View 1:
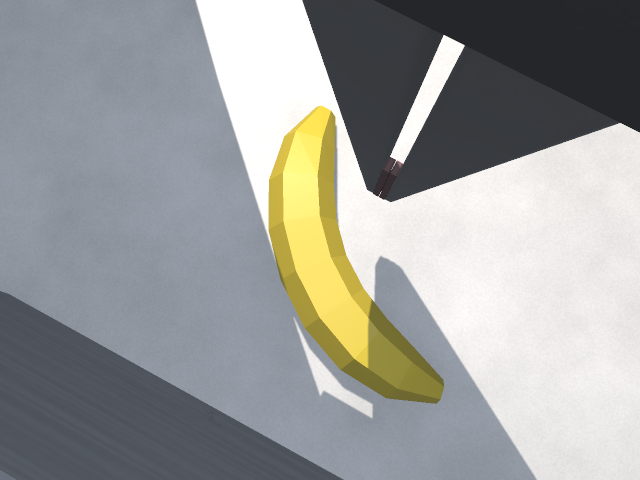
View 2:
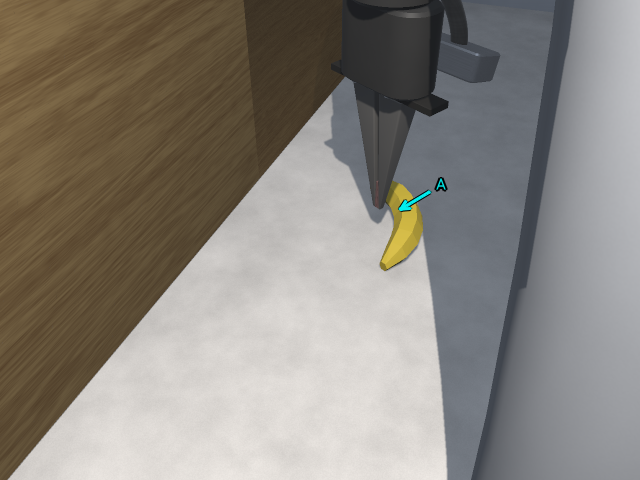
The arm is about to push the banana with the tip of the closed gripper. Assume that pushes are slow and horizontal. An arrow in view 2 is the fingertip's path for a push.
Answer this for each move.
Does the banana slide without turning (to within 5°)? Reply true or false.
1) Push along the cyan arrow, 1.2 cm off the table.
false
